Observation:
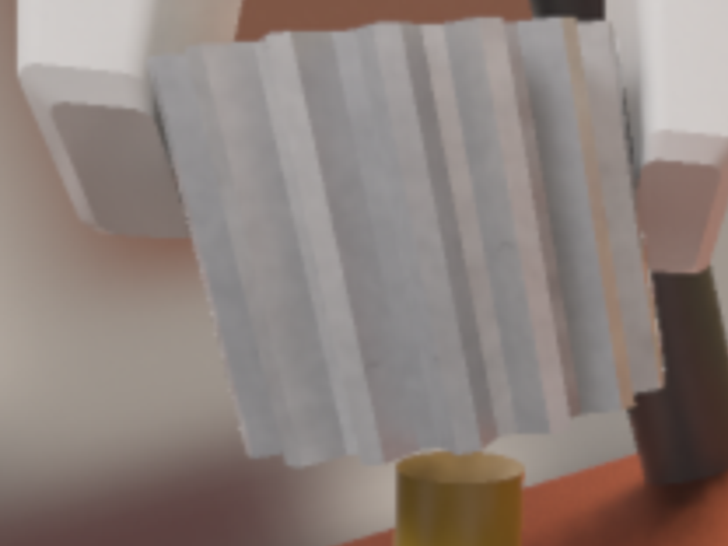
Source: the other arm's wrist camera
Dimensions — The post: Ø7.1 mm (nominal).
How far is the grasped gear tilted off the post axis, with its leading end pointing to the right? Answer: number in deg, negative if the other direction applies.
+12
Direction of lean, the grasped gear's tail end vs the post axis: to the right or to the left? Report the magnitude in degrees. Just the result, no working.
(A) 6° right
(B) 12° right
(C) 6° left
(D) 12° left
D
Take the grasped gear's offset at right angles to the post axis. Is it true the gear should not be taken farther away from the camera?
No
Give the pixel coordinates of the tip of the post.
[461, 466]
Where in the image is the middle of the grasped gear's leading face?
[464, 402]
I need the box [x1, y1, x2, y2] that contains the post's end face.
[395, 451, 524, 483]
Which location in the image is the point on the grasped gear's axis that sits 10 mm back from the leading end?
[428, 221]
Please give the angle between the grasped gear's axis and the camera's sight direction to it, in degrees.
78
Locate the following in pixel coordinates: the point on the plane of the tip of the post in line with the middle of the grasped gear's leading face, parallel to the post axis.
[462, 473]
